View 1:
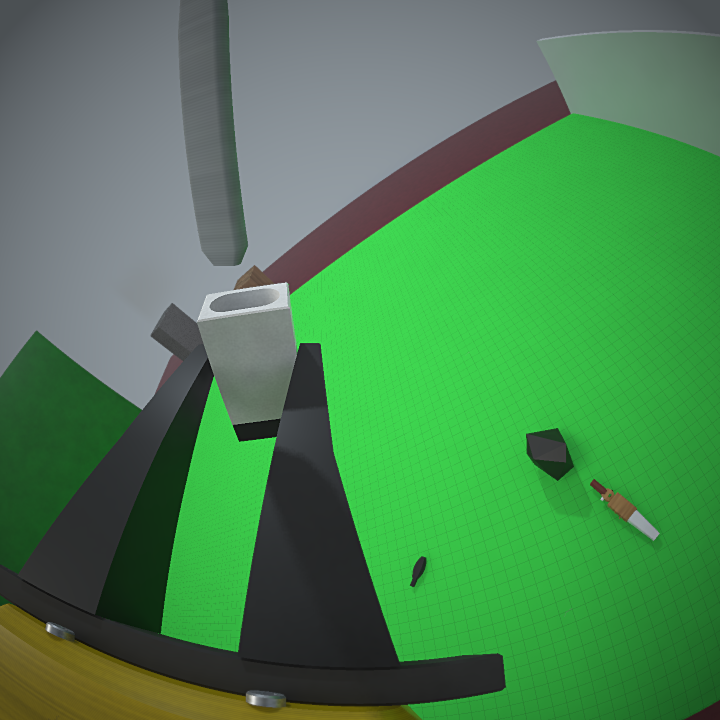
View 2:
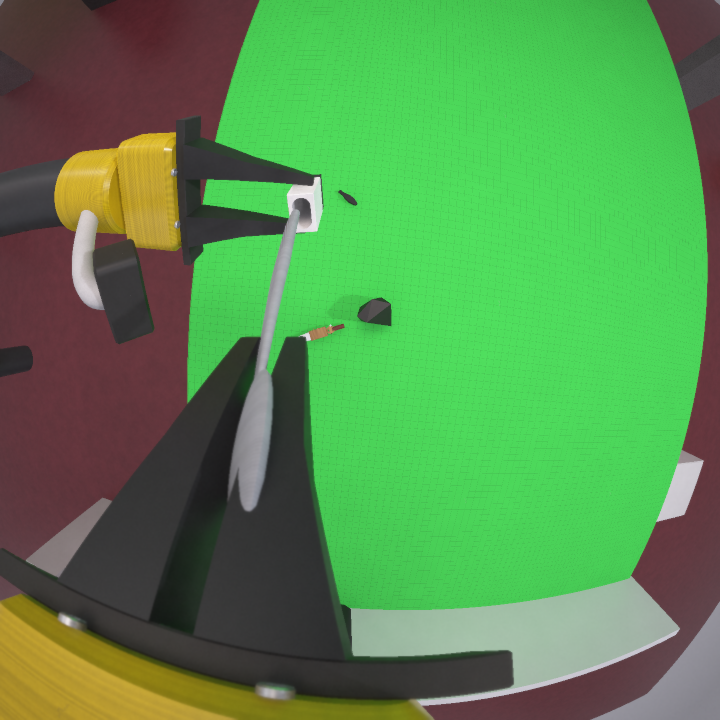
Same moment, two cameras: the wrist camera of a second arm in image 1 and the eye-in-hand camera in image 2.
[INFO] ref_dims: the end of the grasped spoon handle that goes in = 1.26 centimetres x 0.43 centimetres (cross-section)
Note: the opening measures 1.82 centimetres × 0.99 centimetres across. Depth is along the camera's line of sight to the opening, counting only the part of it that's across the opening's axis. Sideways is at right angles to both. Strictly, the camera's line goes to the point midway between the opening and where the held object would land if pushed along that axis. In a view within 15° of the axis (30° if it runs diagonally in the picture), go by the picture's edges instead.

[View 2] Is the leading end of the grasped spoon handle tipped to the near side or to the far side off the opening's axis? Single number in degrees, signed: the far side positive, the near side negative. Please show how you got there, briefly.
If it were straight, the grasped spoon handle would be seen about 22° from end-on
It's seen about 21° from end-on
Its tail end leans 22 - 21 = 1° to the near side, so its leading end points to the far side
So: 1

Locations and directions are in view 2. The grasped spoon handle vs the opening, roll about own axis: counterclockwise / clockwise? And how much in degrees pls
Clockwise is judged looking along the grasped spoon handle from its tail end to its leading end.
29 degrees clockwise

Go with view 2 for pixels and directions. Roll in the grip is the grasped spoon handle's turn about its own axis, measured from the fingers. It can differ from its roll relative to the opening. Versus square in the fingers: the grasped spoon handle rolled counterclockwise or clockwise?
Clockwise

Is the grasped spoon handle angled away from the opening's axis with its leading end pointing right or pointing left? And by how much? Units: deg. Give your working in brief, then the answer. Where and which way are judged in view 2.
Leading end at (293, 217)
50 mm back along its center line: (282, 261)
If it were straight, that would be at (273, 263)
The difference has a component of 8.4 px right
At about 2.55 px/mm, that's 8.4 / 2.55 = 3.3 mm
Its tail end leans asin(3.3 / 50) = 4° that way, so its leading end points left
So: 4 degrees left

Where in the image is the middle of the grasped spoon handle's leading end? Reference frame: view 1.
(227, 264)

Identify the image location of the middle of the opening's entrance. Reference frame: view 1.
(244, 299)

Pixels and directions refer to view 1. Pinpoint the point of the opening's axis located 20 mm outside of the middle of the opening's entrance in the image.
(230, 222)

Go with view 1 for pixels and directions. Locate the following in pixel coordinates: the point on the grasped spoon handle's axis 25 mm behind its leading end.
(211, 156)

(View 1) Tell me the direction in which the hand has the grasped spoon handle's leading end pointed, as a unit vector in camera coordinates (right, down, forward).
[0.04, 0.83, 0.55]

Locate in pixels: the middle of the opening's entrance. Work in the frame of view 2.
(302, 213)

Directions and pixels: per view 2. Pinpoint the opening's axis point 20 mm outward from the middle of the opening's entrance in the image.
(296, 227)

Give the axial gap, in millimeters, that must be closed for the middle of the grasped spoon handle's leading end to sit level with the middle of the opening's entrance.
11.1 mm

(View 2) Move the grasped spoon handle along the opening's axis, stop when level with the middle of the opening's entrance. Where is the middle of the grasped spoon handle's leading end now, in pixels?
(296, 210)

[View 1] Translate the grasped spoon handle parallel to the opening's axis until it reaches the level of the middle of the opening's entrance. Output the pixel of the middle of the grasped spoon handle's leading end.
(235, 306)
